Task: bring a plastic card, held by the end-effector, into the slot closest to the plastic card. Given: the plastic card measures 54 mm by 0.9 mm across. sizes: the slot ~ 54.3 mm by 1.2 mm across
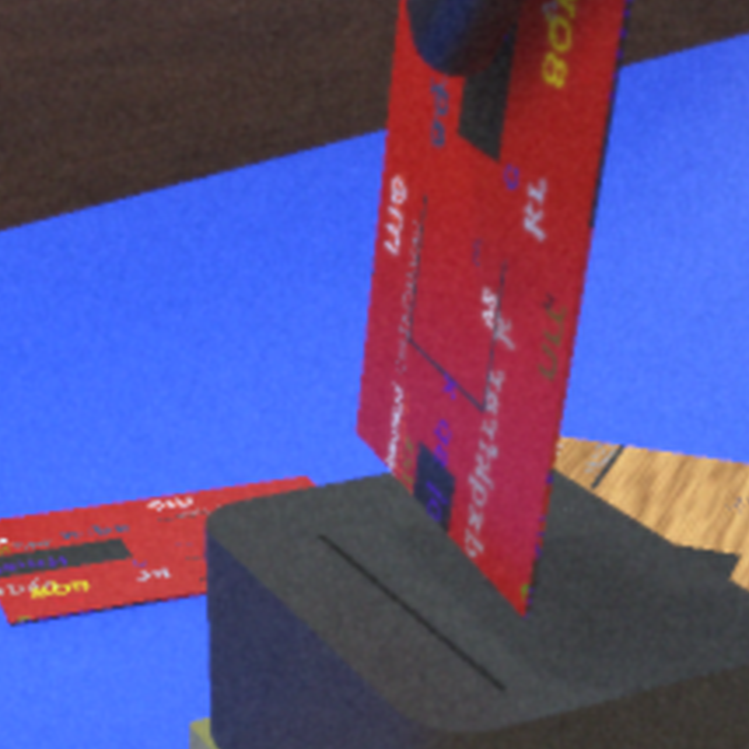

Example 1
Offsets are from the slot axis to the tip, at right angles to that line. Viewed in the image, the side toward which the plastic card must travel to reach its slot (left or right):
Left
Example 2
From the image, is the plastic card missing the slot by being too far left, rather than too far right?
No
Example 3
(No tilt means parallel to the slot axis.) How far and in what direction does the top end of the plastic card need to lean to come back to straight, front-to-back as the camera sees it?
5° away from the camera
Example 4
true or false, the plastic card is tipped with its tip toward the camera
false
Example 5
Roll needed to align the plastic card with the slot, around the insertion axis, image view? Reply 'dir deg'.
ccw 3
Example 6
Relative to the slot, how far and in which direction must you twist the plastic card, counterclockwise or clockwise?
Twist it 3° counterclockwise.
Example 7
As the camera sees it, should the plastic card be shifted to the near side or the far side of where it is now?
the near side
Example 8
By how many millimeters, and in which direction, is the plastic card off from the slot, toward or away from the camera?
3 mm away from the camera
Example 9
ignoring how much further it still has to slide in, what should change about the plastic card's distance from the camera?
make it closer
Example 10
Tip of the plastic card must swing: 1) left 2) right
2
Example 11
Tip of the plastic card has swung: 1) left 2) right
1
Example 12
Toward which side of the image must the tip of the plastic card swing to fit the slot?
Right
